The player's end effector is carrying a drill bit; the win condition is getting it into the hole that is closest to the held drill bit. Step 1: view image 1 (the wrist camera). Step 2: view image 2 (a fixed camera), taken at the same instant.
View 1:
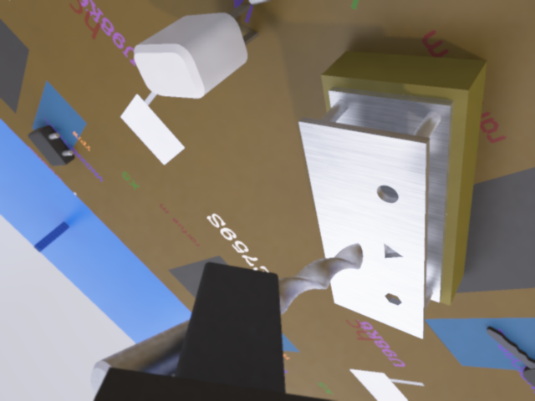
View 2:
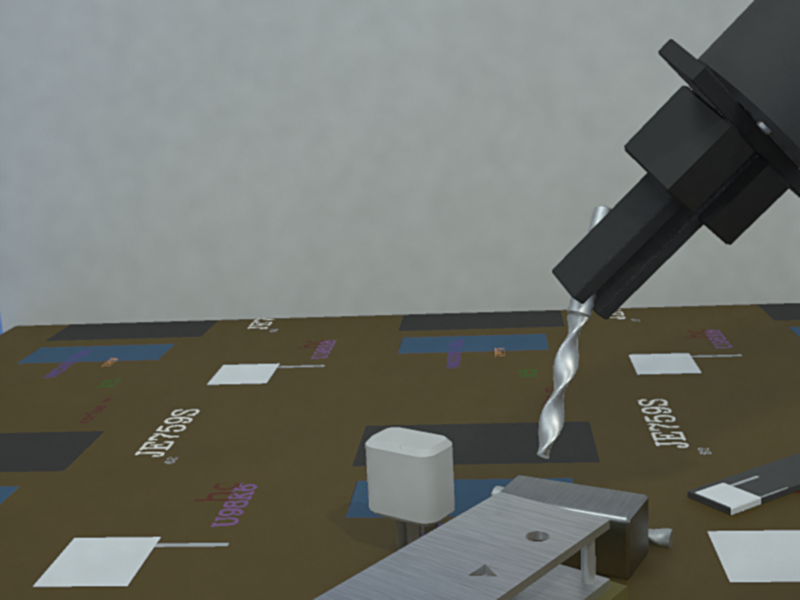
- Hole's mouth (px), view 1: [387, 194]
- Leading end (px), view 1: [358, 255]
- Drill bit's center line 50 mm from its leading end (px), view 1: [261, 305]
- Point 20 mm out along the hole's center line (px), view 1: [363, 231]
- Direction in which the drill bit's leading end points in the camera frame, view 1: [0.59, -0.14, 0.79]
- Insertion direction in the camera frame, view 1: [0.55, -0.63, 0.55]
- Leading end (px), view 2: [542, 456]
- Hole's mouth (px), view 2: [537, 536]
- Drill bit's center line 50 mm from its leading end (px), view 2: [578, 316]
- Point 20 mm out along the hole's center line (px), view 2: [536, 481]
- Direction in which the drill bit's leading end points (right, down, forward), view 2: [-0.28, 0.93, -0.23]
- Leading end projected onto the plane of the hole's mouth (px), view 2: [544, 538]
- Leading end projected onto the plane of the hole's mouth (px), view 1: [395, 196]

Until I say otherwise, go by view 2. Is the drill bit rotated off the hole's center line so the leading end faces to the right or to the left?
Left

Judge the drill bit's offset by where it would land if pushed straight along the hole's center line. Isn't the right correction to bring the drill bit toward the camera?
No

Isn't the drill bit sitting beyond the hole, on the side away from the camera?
No

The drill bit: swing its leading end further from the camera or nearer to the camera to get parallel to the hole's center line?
Further

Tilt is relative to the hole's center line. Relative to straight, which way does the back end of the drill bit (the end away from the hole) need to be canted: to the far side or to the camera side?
Camera side

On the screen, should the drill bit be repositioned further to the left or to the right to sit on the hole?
It should be repositioned further to the left.

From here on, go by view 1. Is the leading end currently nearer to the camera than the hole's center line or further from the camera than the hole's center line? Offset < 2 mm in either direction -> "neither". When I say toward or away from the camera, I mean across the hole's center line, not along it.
neither
